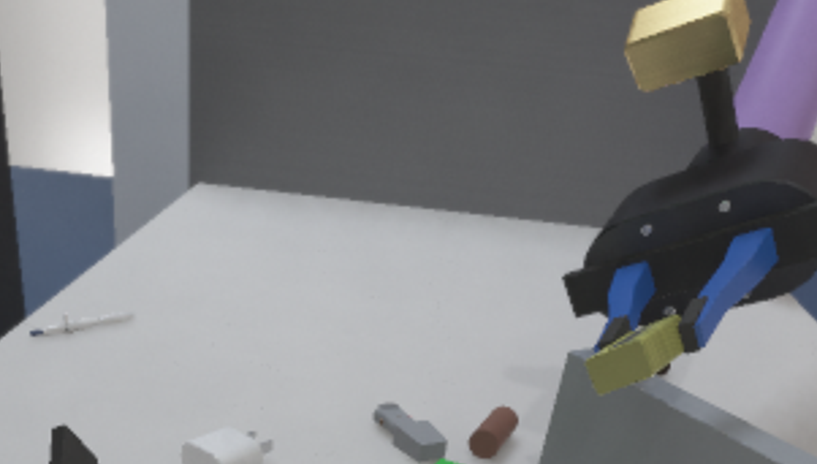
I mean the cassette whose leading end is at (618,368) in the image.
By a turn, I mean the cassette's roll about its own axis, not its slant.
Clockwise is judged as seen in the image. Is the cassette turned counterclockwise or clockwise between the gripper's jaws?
counterclockwise
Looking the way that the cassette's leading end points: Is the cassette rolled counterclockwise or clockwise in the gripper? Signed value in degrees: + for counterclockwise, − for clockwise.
-10
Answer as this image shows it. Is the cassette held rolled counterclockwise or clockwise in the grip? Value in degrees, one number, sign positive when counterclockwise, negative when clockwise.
10
